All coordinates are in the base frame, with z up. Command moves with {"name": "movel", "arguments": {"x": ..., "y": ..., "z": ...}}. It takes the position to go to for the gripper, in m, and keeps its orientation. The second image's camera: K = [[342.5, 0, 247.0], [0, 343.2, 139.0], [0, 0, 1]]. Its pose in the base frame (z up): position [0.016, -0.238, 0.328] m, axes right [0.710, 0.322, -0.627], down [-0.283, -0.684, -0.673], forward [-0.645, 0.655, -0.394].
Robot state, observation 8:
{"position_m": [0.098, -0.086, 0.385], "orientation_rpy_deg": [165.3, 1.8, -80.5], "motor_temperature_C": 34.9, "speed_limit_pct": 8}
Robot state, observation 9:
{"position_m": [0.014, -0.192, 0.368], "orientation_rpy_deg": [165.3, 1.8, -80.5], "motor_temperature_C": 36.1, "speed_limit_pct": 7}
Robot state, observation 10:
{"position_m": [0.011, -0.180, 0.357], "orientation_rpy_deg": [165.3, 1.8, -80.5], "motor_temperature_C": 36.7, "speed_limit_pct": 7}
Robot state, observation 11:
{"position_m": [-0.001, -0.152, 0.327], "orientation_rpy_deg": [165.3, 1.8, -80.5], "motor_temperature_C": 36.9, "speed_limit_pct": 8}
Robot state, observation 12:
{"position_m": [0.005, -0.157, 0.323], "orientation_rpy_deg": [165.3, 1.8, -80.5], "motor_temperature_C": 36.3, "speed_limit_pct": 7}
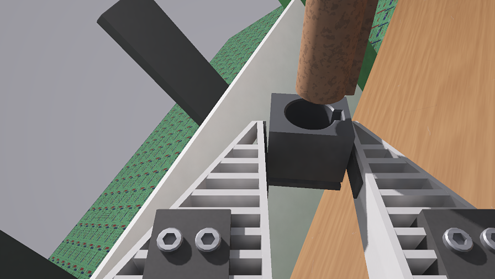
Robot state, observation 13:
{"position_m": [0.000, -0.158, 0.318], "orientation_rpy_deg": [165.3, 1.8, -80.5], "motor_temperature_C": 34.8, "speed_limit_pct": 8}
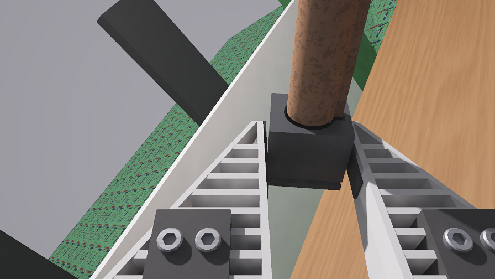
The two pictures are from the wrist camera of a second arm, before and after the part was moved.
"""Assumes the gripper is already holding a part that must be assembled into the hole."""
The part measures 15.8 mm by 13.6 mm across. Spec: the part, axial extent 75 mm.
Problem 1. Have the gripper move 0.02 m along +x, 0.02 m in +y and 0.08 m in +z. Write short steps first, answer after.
Now at [0.000, -0.158, 0.318]
Move by [0.020, 0.020, 0.080]
x: 0.000 + 0.020 = 0.020
y: -0.158 + 0.020 = -0.138
z: 0.318 + 0.080 = 0.398
=> {"name": "movel", "arguments": {"x": 0.020, "y": -0.138, "z": 0.398}}

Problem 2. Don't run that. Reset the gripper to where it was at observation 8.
{"name": "movel", "arguments": {"x": 0.098, "y": -0.086, "z": 0.385}}
